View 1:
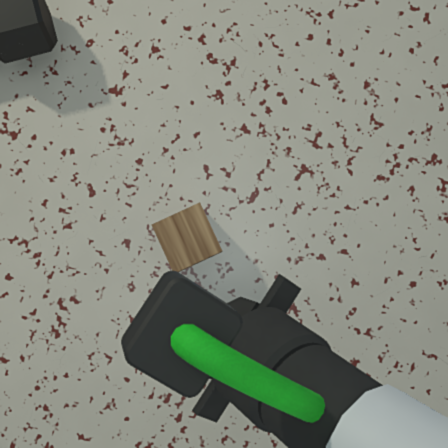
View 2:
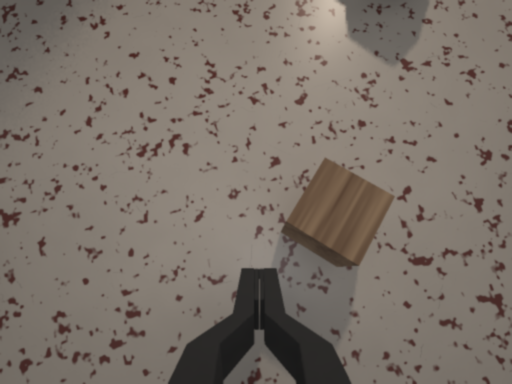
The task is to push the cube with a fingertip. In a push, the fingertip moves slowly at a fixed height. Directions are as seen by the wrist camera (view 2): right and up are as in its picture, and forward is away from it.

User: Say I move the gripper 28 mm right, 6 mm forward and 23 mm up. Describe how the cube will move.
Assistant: It slides along with almost no turn.

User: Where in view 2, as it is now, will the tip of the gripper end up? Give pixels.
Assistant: [316, 229]

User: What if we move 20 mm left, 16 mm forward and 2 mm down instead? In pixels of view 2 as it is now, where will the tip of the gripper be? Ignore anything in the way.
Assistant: [220, 277]

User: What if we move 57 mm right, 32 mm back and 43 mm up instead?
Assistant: [426, 186]

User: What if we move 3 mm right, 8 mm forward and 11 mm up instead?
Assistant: [265, 254]
